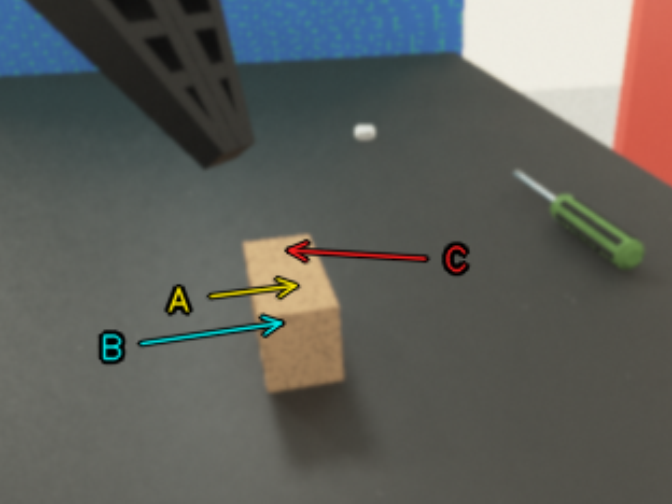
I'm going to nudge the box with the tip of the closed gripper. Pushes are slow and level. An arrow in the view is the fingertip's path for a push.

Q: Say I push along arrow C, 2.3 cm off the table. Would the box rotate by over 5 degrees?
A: Yes
